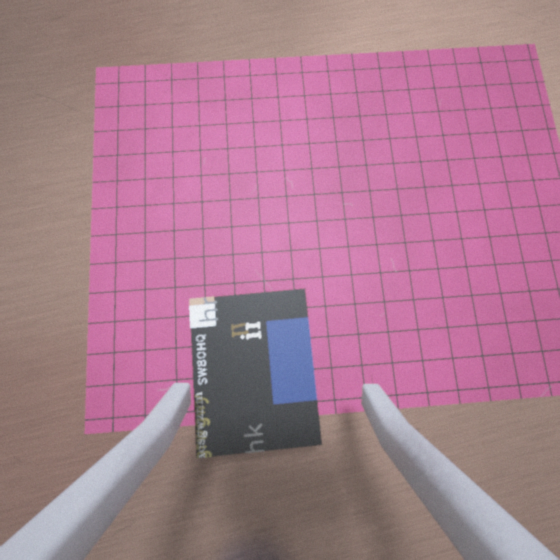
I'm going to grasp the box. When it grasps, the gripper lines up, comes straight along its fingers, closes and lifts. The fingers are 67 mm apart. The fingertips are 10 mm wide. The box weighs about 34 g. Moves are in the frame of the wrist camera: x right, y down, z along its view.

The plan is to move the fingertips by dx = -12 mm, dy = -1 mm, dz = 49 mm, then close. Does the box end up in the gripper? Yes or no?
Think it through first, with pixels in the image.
Open fingertips: [196, 358] and [316, 359]
Their height above the table: 9 mm
Way in: clear.
The fingers overlap it by 28 mm from their tips.
Width at the pads: 58 mm
Once gripped, the pads press on it about 5° from head-on.
Weight: about 34 g
Center of mass: [255, 365]
The pads can hold that.
Answer: Yes

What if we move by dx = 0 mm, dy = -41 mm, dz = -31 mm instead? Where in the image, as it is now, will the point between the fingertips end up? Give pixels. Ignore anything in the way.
[275, 294]

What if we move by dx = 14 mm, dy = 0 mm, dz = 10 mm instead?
[309, 385]

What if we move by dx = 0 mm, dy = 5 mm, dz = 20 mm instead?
[276, 387]

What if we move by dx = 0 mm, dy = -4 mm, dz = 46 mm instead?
[277, 356]

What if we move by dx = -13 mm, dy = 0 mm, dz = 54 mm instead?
[255, 358]

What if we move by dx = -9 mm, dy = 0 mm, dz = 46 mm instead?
[261, 362]
